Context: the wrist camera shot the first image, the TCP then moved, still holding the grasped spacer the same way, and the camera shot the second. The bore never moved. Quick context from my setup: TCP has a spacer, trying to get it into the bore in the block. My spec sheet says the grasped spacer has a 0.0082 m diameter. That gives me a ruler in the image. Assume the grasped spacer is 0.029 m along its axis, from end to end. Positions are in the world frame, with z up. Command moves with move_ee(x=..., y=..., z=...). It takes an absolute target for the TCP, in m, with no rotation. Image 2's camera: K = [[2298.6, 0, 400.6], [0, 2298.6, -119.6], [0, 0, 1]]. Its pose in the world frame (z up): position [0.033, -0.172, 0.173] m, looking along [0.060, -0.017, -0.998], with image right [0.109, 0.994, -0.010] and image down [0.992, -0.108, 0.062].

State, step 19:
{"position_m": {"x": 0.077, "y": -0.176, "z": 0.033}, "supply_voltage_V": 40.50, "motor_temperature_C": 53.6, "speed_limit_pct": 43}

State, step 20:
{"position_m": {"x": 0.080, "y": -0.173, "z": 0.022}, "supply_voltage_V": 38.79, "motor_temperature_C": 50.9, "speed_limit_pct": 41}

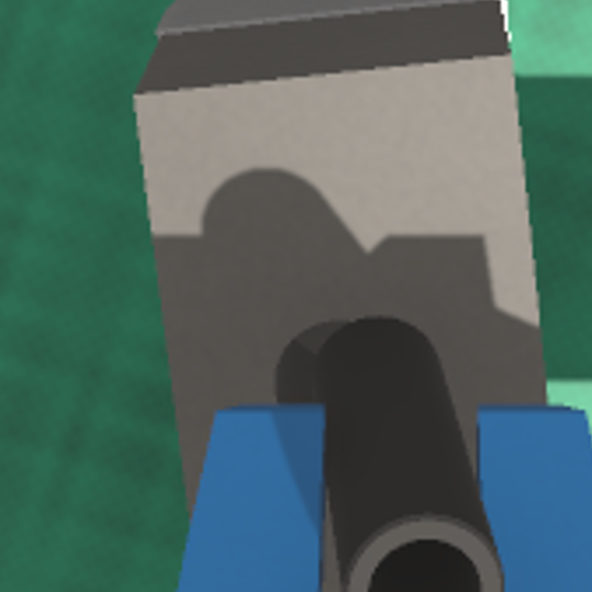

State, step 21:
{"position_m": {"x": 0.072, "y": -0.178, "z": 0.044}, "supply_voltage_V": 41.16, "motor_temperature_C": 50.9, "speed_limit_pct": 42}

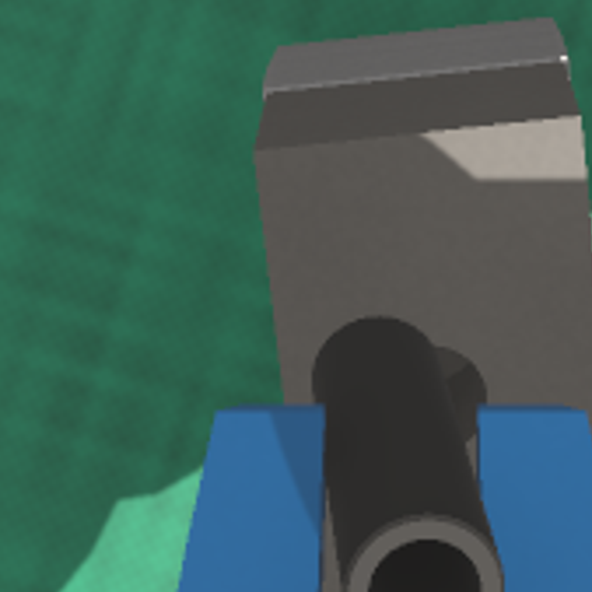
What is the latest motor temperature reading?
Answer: 50.9 C
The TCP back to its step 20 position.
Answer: move_ee(x=0.080, y=-0.173, z=0.022)
